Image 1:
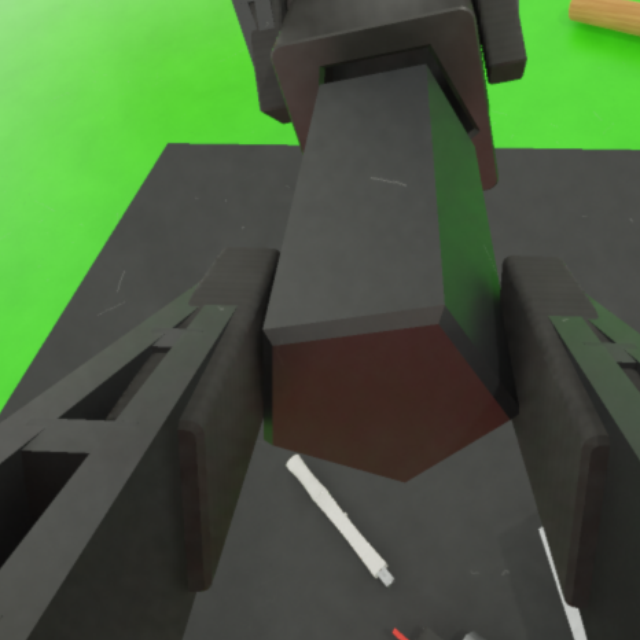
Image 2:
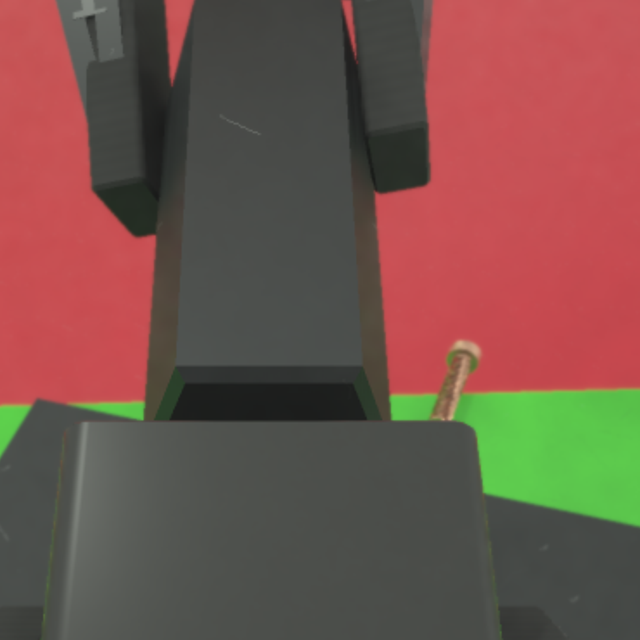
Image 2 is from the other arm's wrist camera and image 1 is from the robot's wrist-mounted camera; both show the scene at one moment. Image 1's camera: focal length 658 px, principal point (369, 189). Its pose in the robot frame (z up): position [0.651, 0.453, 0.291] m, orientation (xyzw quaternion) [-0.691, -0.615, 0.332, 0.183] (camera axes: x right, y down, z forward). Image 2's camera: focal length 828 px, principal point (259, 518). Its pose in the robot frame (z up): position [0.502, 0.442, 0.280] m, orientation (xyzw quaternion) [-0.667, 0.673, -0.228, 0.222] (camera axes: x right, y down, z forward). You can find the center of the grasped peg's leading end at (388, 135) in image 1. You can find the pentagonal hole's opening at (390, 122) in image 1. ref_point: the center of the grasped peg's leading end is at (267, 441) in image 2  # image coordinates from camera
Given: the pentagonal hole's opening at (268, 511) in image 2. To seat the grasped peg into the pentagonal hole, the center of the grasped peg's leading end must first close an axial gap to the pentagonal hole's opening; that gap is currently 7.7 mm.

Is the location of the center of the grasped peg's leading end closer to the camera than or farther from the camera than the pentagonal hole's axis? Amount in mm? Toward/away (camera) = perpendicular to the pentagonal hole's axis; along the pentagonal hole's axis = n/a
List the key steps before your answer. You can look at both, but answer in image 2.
Image 2: tip at (267, 441), pentagonal hole at (268, 511)
Image 1: tip at (388, 135), pentagonal hole at (390, 122)
Let g be the gap along the axis, d the offset away from image 2's camera, and s the offset to the right in image 2
s ≈ 0.0 mm
In image 2 it looks 7.8 mm out along the axis: 0.91 g - 0.42 d = 7.8
In image 1 it looks 2.2 mm out along the axis: 0.48 g + 0.86 d + 0.19 s = 2.2
Solving: g = 7.8 mm, d = -1.8 mm
Answer: 1.8 mm closer

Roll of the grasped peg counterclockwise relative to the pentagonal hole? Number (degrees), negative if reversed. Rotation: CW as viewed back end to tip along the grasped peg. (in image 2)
0
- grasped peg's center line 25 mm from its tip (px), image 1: (385, 220)
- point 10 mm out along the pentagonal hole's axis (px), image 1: (389, 150)
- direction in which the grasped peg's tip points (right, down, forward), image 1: [0.04, -0.57, 0.82]
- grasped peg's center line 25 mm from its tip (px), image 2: (267, 263)
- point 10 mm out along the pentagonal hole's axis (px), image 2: (267, 431)
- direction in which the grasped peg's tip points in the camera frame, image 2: [0.00, 0.91, -0.41]
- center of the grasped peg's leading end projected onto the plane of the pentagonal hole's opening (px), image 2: (268, 504)
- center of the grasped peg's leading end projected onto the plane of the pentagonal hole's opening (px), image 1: (388, 114)
